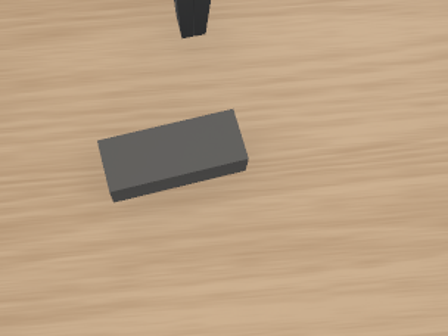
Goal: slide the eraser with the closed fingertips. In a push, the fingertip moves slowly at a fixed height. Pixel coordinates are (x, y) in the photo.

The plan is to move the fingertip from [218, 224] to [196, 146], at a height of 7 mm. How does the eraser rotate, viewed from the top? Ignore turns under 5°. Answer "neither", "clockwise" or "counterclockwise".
counterclockwise
